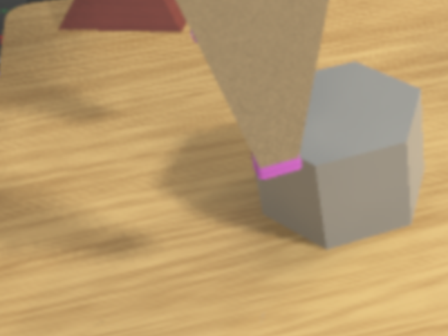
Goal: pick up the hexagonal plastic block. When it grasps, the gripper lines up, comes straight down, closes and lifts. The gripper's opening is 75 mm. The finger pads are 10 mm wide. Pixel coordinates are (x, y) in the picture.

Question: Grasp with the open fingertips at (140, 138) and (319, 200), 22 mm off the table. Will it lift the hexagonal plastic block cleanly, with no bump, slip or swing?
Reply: No.
